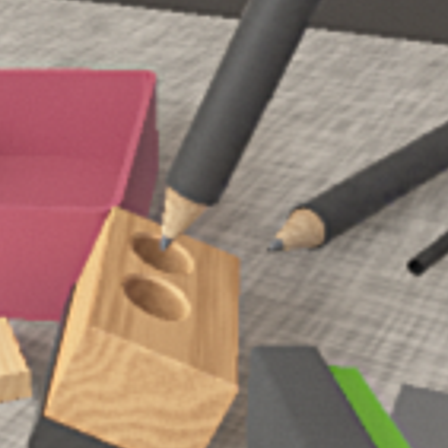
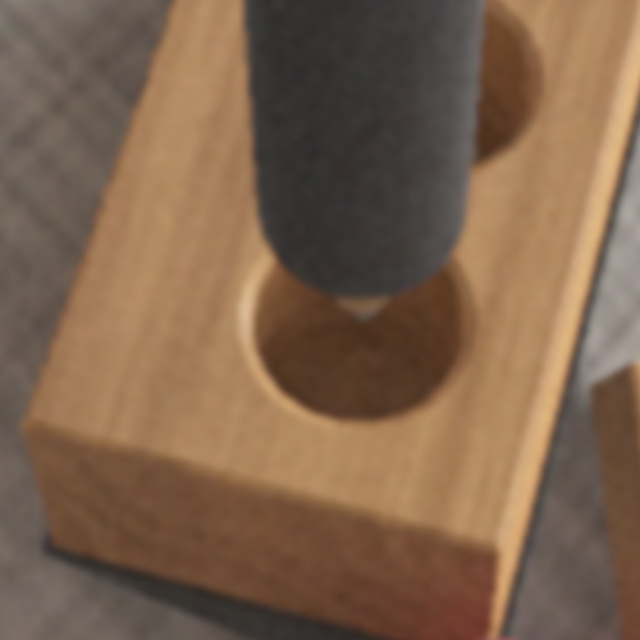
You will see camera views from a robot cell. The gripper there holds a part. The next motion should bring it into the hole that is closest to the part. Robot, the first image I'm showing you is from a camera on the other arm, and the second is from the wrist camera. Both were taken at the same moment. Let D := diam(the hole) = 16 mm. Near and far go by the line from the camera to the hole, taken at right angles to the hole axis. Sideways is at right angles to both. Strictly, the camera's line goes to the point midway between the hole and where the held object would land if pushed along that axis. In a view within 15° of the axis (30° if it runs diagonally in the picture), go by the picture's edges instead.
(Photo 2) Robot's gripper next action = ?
It's lined up and straight, so slide it straight in.
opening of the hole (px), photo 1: [161, 253]
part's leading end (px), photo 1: [162, 248]
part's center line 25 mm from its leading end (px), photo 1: [202, 167]
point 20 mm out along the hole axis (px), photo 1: [193, 189]
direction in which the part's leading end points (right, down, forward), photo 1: [-0.33, 0.83, 0.45]
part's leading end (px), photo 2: [361, 310]
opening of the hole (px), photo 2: [358, 317]
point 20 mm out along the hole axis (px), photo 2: [357, 202]
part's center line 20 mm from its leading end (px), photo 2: [361, 194]
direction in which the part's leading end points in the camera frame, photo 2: [0.00, 0.51, 0.86]
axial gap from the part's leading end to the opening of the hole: 1 mm
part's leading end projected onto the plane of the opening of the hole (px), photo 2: [361, 317]
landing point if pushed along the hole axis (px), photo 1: [160, 252]
